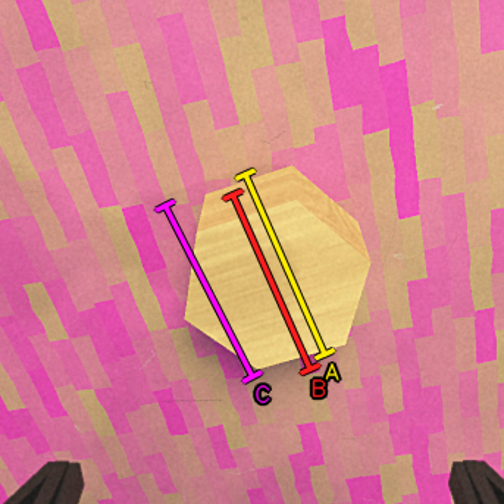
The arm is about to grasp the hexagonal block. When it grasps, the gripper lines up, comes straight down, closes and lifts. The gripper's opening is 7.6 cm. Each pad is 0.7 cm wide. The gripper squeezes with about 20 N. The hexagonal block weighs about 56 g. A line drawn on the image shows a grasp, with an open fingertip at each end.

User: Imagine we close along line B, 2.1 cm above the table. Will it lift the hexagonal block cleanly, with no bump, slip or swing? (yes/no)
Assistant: yes
